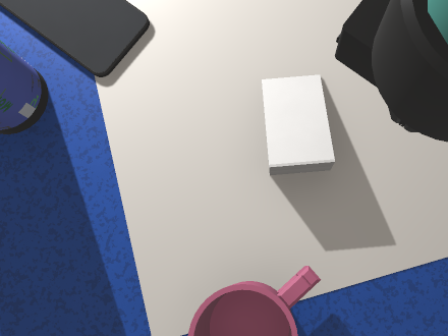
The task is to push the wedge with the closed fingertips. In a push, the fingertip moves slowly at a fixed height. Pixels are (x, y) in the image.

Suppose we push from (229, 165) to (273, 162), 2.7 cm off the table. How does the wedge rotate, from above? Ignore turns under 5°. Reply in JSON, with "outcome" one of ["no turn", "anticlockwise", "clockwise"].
{"outcome": "anticlockwise"}
